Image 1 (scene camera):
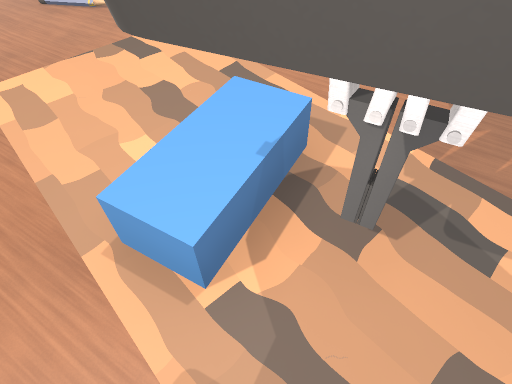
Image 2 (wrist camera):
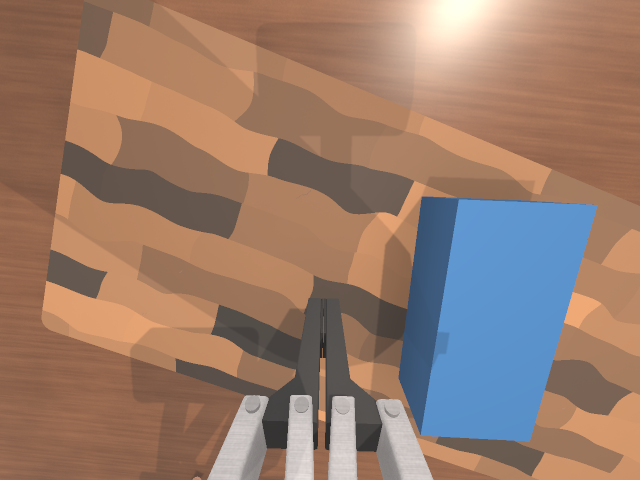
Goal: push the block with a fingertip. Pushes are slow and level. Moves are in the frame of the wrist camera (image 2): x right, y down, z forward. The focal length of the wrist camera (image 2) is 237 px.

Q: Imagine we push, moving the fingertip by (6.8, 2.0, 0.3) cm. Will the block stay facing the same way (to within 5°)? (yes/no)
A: no
